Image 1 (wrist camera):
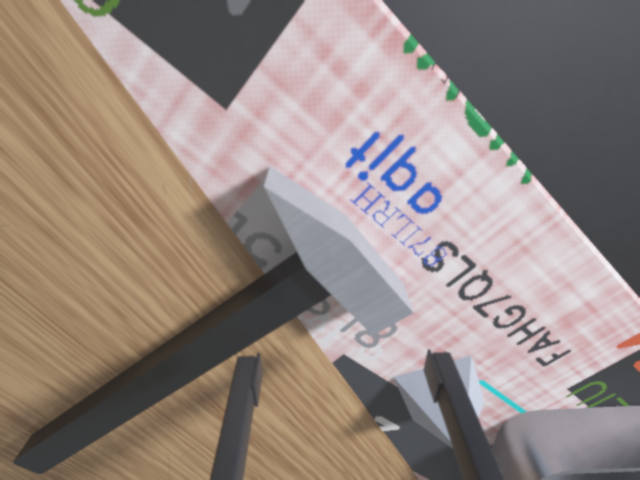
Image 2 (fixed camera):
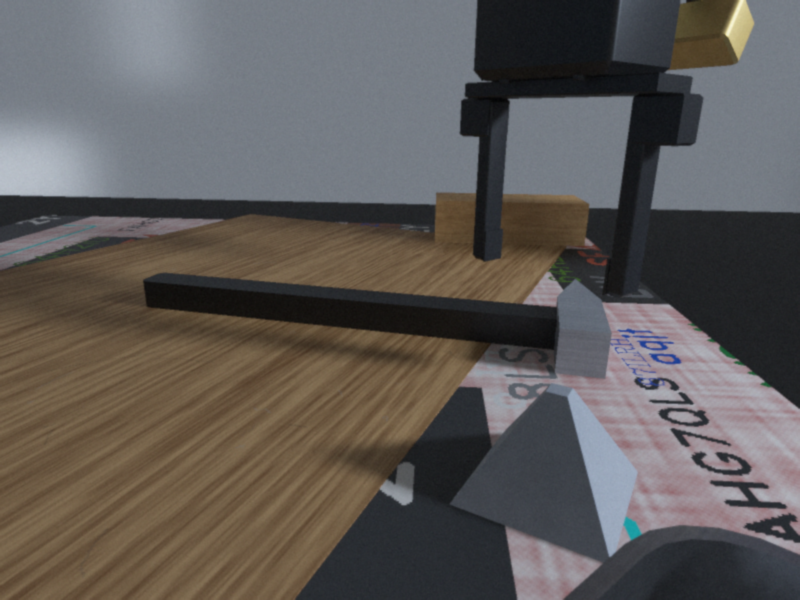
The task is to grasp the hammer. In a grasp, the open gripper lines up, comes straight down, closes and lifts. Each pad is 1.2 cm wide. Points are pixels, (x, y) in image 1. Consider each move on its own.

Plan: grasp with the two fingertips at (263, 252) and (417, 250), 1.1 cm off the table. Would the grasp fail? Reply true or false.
false

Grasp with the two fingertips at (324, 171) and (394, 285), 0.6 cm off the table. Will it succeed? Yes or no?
No

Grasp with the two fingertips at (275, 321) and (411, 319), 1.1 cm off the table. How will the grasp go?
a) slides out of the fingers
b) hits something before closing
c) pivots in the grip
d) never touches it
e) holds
b
